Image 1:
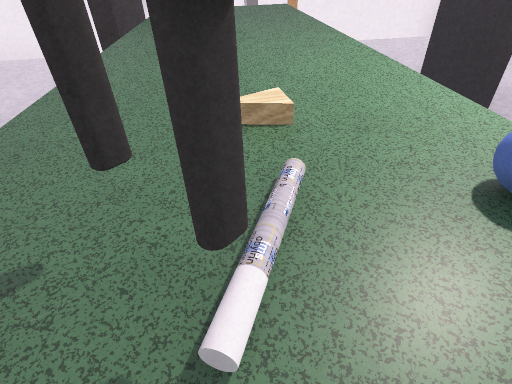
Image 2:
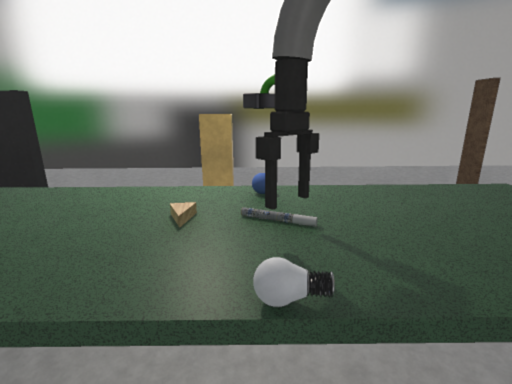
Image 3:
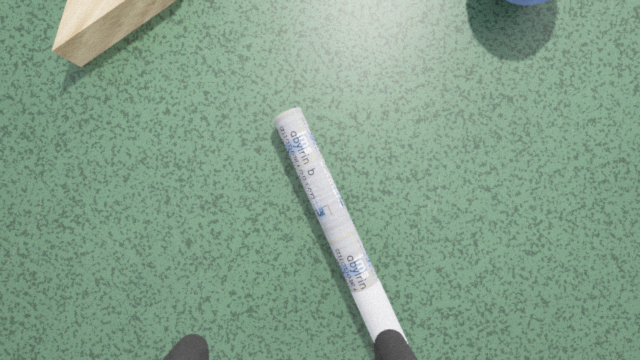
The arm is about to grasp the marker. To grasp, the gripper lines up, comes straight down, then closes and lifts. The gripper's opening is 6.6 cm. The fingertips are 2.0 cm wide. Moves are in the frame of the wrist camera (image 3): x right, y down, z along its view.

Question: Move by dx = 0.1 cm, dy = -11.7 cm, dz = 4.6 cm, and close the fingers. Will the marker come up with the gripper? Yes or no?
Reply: No

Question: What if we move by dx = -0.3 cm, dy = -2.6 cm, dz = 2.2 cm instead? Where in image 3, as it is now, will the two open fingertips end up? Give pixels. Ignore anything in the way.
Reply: [217, 276] and [358, 273]

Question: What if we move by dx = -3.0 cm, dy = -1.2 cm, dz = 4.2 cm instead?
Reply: [178, 292] and [304, 289]

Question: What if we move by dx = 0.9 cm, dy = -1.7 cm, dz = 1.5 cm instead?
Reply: [240, 302] and [387, 299]
